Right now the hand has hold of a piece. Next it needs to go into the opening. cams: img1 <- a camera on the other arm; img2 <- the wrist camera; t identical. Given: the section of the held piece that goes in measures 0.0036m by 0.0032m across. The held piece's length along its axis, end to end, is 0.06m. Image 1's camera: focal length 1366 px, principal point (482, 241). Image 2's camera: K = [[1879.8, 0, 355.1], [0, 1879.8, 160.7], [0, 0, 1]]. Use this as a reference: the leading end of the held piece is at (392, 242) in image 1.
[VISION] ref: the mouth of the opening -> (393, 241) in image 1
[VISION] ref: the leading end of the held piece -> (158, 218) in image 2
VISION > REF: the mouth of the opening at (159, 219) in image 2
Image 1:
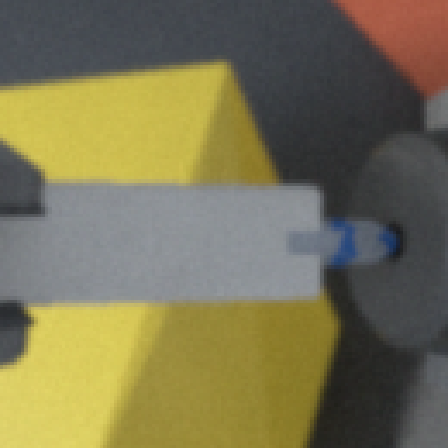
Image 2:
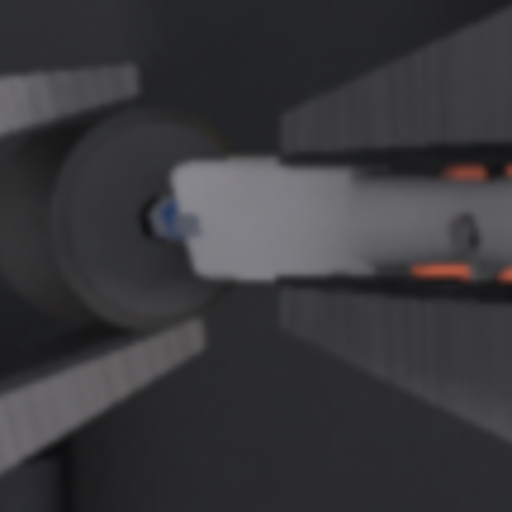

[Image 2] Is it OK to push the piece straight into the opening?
Yes. It's lined up and straight, so slide it straight in.
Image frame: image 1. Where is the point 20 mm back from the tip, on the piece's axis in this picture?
(172, 242)
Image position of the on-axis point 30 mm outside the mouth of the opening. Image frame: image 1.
(44, 241)
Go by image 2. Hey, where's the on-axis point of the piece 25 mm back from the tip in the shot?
(303, 220)
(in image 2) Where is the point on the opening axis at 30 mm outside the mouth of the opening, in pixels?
(339, 221)
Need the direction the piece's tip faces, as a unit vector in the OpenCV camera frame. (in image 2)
[-0.50, 0.02, 0.87]
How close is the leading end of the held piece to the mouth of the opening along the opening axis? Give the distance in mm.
0.2 mm
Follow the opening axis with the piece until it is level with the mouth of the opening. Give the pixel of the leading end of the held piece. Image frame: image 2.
(158, 218)
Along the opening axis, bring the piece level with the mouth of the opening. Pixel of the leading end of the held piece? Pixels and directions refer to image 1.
(394, 242)
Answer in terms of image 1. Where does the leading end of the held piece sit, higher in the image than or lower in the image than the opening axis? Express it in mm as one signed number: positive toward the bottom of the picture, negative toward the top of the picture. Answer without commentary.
0.1
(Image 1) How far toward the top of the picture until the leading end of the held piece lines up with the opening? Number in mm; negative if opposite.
0.1
